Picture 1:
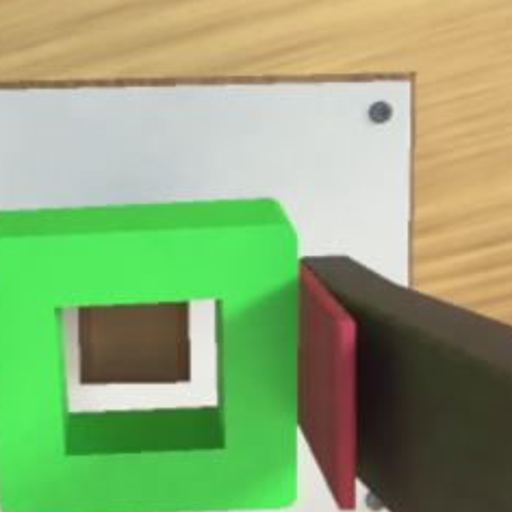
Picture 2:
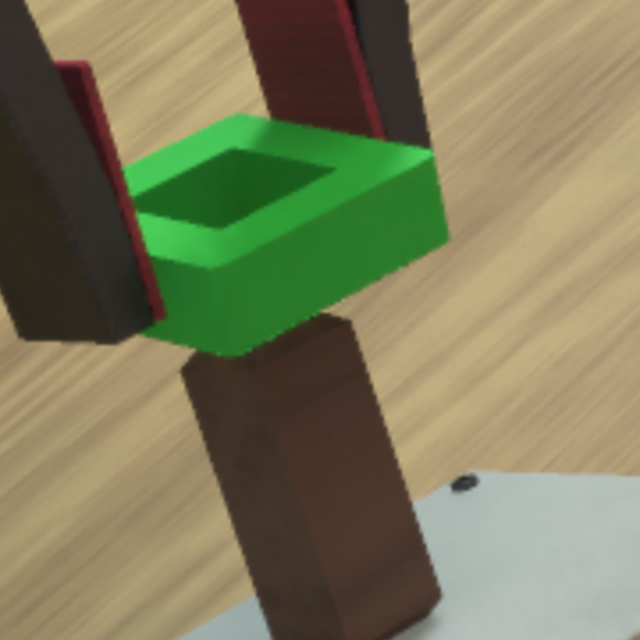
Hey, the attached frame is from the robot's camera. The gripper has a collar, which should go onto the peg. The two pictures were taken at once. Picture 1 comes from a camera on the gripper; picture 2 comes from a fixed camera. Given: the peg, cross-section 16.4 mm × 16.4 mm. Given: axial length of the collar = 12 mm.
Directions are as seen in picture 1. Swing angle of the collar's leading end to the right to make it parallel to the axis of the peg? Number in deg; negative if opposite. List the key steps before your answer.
Leading end at (139, 340)
10 mm back along its center line: (141, 372)
If it were straight, that would be at (140, 358)
The difference has a component of 1.0 px to the right
At about 7.82 px/mm, that's 1.0 / 7.82 = 0.1 mm
Its tail end leans asin(0.1 / 10) = 1° that way, so its leading end points to the left
Final answer: 1

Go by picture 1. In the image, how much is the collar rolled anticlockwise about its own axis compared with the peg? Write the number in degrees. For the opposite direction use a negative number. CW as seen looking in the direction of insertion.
2

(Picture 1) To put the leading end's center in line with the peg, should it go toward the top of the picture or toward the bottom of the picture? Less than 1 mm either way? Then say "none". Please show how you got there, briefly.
Leading end at (139, 340), peg at (134, 332)
Gap along the axis ≈ 7.5 mm
Pushed straight on, it lands at (138, 329)
Its miss has a component of 3.4 px toward the top of the picture
Scale that way ≈ 6.79 px/mm
Offset = 3.4 / 6.79 = 0.5 mm
Final answer: none

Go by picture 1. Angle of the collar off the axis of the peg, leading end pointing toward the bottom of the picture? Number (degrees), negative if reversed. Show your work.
Leading end at (139, 340)
10 mm back along its center line: (141, 372)
If it were straight, that would be at (140, 358)
The difference has a component of 14.1 px toward the bottom of the picture
At about 7.64 px/mm, that's 14.1 / 7.64 = 1.8 mm
Its tail end leans asin(1.8 / 10) = 10° that way, so its leading end points toward the top of the picture
Final answer: -10
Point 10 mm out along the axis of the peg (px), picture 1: (134, 348)
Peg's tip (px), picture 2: (260, 331)
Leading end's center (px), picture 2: (243, 275)
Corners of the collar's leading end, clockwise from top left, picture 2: (30, 310), (253, 196), (456, 239), (233, 360)
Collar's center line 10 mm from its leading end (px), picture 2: (229, 203)
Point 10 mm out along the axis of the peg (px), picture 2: (236, 259)
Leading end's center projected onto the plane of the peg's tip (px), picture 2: (262, 328)
